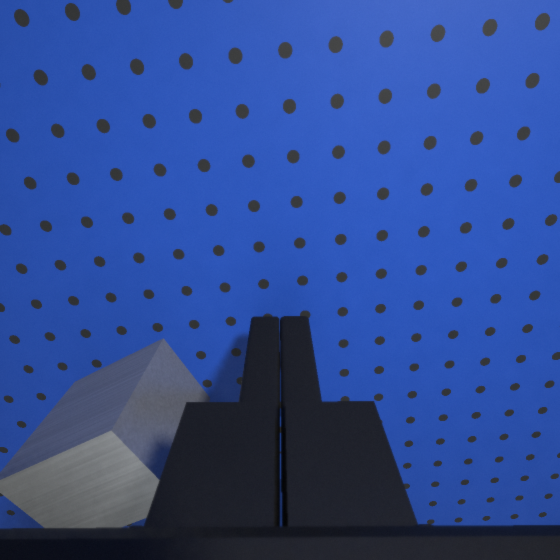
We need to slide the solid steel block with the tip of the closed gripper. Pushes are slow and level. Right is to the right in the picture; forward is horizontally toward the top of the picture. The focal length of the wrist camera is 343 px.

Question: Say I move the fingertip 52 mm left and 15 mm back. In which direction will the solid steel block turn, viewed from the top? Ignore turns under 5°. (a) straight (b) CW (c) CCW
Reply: c
